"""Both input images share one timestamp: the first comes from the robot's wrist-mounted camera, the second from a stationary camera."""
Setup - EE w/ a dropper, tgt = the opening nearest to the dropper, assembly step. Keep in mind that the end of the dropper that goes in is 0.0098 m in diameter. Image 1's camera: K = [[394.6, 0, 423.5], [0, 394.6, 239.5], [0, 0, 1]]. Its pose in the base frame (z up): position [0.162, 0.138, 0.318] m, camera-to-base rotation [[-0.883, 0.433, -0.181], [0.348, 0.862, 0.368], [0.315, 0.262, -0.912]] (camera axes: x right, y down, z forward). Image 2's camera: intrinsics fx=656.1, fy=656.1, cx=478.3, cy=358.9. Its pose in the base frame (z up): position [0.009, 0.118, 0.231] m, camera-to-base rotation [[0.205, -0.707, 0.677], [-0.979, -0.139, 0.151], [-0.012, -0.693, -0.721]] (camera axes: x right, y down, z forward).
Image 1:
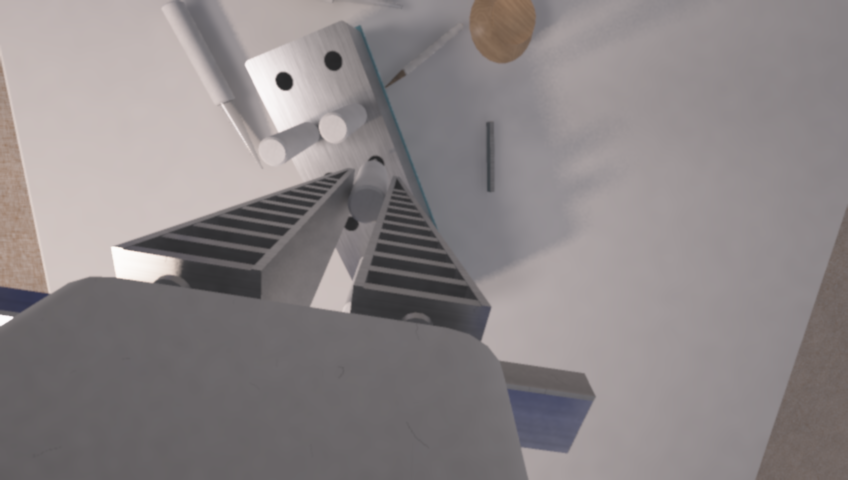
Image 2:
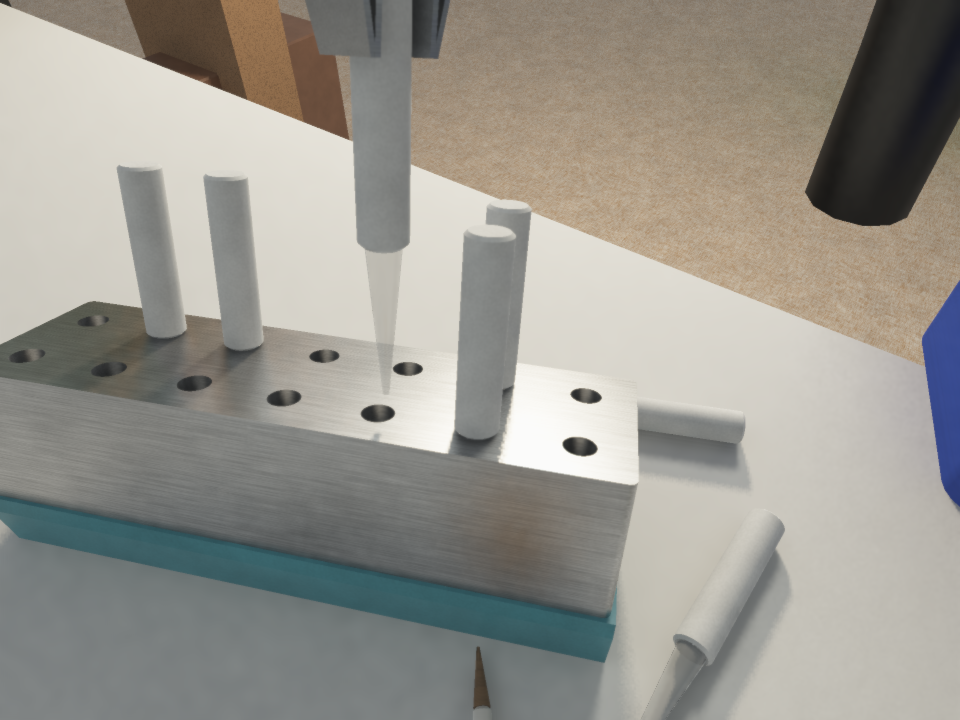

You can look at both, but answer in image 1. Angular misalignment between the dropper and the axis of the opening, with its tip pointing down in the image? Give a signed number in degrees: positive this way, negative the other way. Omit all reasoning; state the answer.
+4
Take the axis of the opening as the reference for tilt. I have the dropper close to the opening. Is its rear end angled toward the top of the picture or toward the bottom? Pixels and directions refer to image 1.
Top
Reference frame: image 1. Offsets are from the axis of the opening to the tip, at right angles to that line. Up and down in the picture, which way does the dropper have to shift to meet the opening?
Down
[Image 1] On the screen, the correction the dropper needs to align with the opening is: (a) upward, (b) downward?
(b) downward
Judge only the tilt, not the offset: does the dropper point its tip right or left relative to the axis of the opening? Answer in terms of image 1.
left
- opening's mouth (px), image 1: (375, 163)
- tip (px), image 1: (375, 160)
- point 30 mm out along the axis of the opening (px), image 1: (369, 175)
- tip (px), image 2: (386, 393)
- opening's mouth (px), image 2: (378, 413)
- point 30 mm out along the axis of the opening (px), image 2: (377, 321)
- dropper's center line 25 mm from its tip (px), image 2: (384, 318)
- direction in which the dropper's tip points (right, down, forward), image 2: [-0.07, 0.83, 0.55]
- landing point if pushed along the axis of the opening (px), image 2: (386, 418)
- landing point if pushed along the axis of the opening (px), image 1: (376, 157)
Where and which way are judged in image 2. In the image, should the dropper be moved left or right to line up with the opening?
Left
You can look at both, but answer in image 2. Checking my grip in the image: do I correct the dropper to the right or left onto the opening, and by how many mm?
Left, 2.4 mm
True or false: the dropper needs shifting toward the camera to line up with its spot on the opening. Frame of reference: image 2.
False
